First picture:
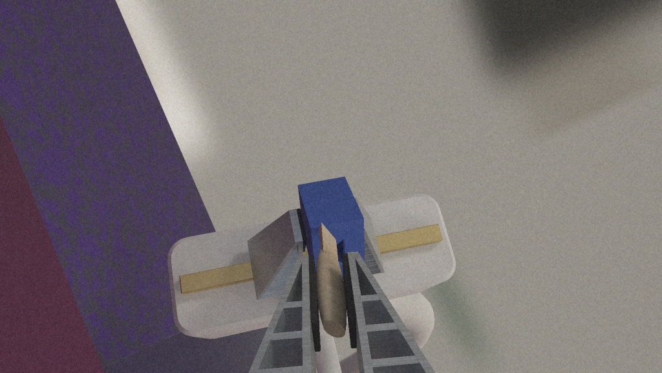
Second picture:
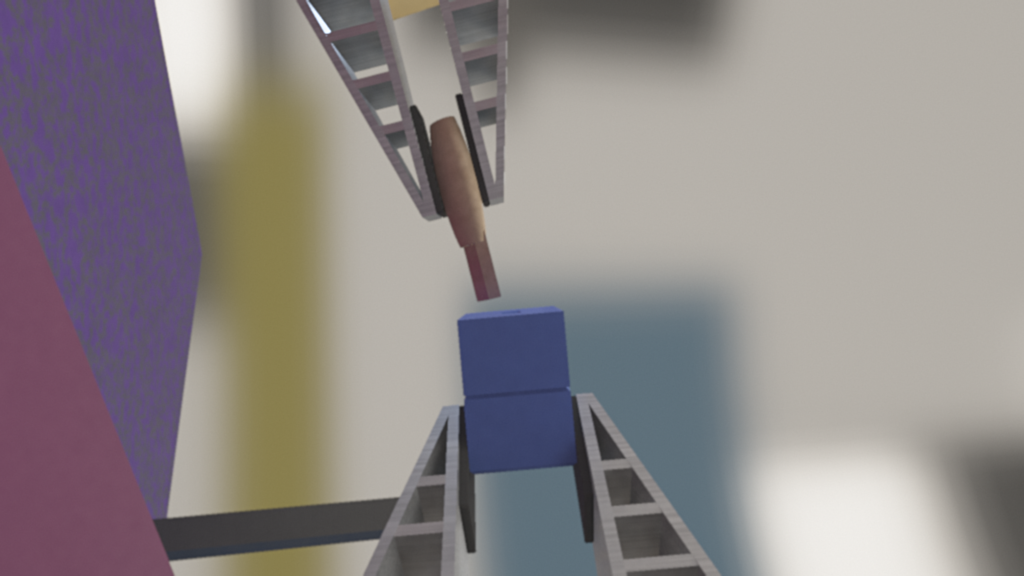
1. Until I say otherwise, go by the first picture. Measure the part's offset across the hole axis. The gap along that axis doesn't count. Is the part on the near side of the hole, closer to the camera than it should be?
Yes
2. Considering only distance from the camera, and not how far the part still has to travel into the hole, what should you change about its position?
Move it farther from the camera
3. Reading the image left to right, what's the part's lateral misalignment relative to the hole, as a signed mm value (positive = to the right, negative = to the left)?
-1.7 mm
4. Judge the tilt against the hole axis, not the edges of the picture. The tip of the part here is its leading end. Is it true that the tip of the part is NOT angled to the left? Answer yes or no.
yes
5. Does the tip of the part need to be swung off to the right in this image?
No.
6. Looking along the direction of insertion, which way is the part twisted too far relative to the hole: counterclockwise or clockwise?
counterclockwise
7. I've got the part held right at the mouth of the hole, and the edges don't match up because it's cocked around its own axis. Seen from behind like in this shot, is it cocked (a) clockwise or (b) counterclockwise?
b
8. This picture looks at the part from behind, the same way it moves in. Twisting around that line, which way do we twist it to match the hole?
Clockwise.
